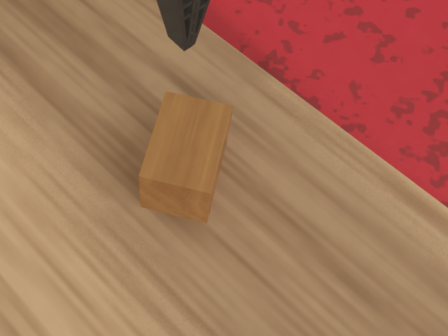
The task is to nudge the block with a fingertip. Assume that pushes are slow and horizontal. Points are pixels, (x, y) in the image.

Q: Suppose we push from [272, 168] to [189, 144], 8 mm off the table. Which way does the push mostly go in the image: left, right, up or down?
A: left

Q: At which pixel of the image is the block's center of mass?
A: [186, 157]

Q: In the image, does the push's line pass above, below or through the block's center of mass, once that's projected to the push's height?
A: Above it

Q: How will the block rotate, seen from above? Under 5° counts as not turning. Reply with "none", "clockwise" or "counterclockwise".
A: counterclockwise
